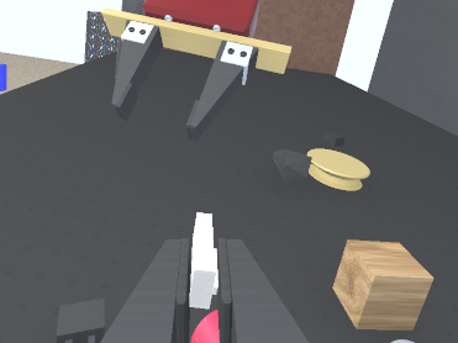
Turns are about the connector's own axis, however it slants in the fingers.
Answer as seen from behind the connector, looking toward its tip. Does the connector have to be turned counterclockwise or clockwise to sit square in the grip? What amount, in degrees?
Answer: 9° counterclockwise
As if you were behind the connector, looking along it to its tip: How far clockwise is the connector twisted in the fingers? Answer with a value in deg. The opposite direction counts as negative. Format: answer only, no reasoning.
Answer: +9
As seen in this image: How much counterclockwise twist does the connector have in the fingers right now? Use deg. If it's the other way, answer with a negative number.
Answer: -9
